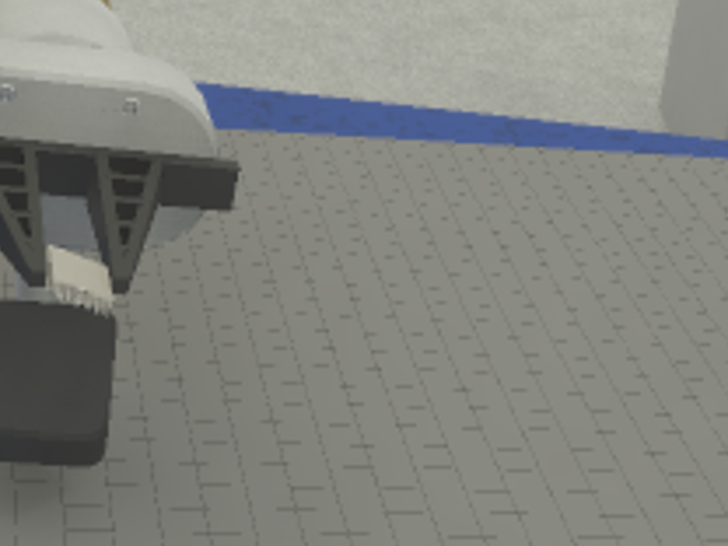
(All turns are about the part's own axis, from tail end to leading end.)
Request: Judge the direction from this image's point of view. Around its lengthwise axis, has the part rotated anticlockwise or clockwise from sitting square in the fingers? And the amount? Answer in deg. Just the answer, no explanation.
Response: Clockwise, 18°
